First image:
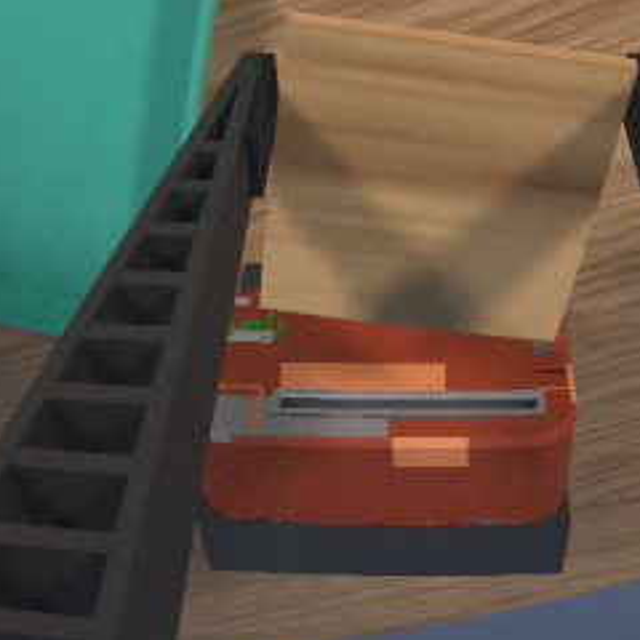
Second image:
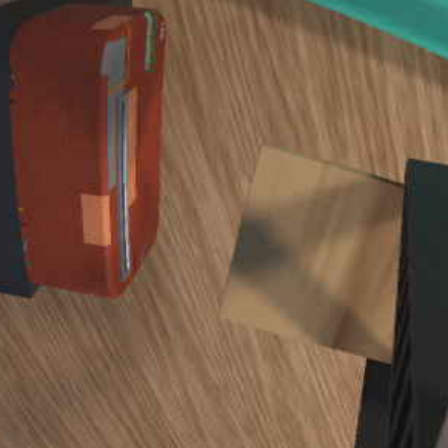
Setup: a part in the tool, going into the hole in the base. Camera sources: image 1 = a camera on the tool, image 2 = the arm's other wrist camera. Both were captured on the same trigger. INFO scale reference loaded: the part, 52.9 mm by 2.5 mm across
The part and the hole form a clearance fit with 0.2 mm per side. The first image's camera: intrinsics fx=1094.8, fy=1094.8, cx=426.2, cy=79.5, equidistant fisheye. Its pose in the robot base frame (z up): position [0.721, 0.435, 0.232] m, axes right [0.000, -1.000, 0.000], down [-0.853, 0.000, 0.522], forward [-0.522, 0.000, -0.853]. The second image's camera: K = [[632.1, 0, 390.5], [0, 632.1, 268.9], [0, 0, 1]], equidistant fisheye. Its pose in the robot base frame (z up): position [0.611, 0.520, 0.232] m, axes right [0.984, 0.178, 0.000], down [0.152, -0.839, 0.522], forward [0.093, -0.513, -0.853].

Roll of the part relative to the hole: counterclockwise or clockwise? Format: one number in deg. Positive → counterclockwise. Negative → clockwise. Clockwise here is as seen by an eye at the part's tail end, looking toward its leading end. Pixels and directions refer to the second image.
0

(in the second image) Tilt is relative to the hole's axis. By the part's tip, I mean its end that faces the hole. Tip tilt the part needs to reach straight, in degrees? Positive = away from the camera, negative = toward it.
+5°

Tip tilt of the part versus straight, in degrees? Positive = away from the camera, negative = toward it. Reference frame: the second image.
-5°

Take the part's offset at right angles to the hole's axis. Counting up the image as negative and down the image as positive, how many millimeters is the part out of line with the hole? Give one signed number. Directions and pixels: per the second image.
+7.1 mm

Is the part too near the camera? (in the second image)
Yes

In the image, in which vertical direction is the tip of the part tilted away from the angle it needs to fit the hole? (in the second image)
Up

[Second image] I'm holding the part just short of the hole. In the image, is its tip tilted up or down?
Up

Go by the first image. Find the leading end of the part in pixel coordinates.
x=408, y=322

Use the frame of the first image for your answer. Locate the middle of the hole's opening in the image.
x=408, y=402

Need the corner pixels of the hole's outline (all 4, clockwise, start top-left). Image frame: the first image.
x=281, y=395, x=535, y=396, x=536, y=406, x=280, y=406

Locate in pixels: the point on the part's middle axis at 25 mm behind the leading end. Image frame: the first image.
x=430, y=212

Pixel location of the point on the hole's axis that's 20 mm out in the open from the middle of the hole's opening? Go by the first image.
x=406, y=335

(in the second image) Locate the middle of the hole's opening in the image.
x=124, y=191

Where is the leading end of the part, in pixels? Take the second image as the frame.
x=237, y=235

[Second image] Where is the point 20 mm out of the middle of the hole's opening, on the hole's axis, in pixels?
x=190, y=201

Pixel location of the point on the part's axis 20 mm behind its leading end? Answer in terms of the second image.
x=311, y=256

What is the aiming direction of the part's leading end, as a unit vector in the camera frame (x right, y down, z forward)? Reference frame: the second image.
[-0.94, -0.27, -0.18]

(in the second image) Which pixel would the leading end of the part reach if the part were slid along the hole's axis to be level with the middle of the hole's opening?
x=106, y=215

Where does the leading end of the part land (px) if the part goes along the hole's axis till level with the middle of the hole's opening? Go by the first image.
x=410, y=451

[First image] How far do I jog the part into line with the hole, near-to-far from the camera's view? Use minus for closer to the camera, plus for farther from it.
+13.4 mm

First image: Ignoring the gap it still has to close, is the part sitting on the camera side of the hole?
Yes
